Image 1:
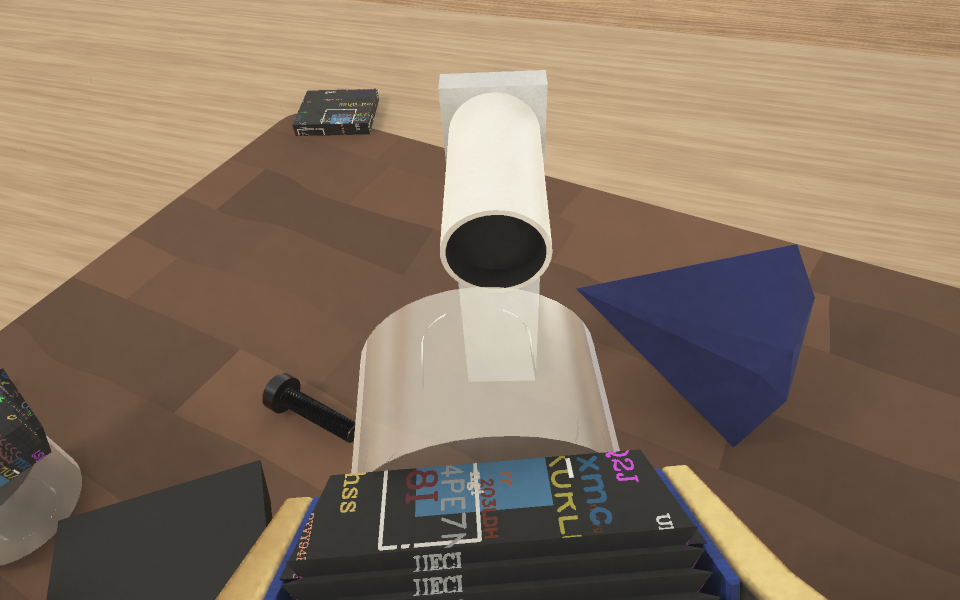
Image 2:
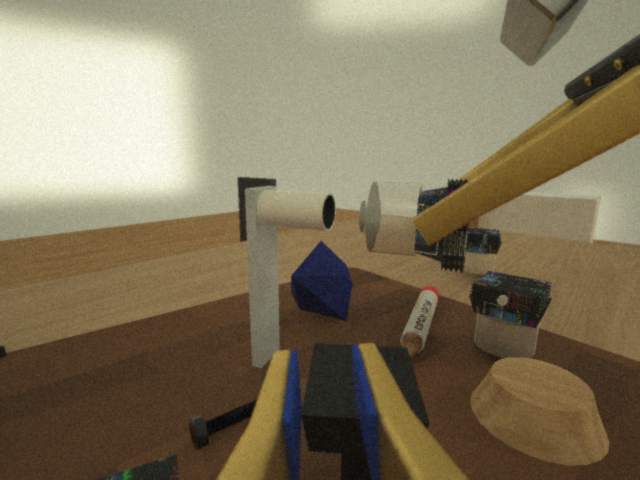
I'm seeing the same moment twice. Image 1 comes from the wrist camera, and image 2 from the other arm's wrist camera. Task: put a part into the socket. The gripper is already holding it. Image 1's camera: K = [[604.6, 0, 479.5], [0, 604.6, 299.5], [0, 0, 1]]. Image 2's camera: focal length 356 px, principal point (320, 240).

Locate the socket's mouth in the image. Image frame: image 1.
(495, 254)

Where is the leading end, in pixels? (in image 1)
(476, 340)

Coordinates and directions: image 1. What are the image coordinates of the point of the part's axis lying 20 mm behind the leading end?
(483, 433)

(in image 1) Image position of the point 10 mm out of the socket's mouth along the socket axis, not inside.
(496, 287)

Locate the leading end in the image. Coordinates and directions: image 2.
(362, 215)

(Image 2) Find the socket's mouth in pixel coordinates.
(329, 212)

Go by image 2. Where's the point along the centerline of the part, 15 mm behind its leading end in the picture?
(387, 217)

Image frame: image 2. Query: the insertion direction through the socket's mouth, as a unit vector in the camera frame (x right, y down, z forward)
[-0.92, -0.09, 0.39]

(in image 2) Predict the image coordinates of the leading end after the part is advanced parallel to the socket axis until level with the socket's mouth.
(326, 213)

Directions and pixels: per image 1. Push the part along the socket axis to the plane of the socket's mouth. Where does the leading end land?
(477, 255)

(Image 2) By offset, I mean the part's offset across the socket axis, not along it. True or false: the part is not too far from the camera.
True

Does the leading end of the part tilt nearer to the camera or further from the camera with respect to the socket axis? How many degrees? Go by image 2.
4.3° nearer

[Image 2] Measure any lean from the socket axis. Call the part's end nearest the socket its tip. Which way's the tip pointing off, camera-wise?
Toward the camera.

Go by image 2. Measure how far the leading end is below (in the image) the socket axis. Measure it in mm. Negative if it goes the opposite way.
0.8

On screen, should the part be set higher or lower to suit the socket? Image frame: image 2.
higher
